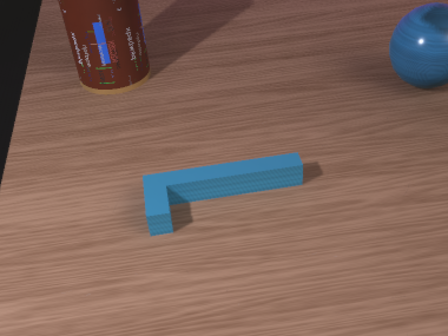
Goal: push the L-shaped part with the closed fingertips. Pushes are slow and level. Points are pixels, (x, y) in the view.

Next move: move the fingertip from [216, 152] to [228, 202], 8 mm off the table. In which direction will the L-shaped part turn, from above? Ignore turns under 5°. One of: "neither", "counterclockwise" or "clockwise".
clockwise

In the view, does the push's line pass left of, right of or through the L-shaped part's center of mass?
Right of it

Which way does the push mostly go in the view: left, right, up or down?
down
